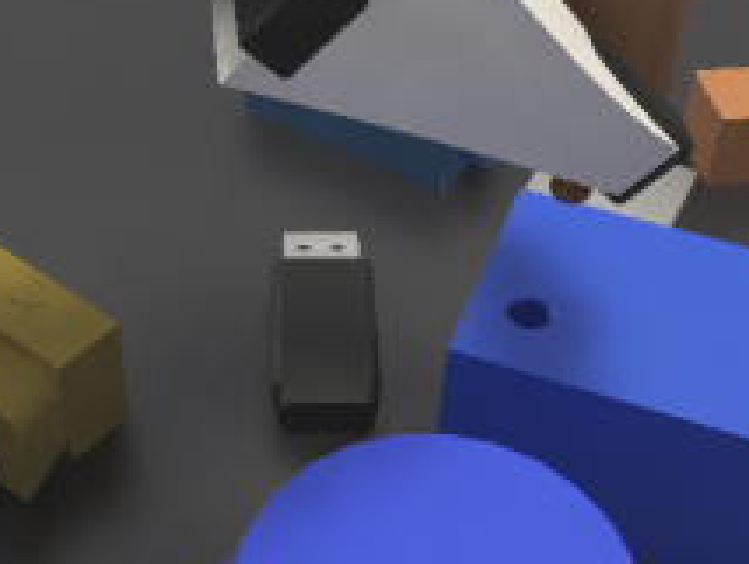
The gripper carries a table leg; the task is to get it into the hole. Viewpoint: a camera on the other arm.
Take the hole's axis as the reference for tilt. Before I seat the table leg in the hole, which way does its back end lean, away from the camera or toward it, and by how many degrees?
Toward the camera, by 5 degrees.
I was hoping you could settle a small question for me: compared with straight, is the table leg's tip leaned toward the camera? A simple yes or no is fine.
No
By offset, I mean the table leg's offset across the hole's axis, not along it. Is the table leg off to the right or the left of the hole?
It's off to the right.
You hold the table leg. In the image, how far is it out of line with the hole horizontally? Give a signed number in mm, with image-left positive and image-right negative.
-2.4 mm
